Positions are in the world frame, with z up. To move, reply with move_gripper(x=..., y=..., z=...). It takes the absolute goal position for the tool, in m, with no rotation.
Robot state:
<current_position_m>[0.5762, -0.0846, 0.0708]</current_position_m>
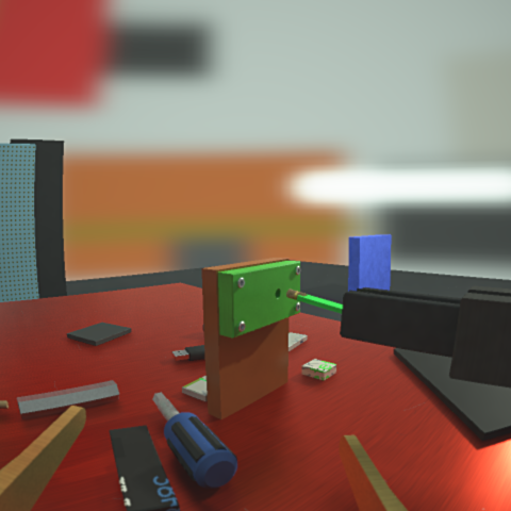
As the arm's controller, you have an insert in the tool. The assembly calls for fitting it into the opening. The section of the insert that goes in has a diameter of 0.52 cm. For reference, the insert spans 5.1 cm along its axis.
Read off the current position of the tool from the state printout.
[0.5762, -0.0846, 0.0708]
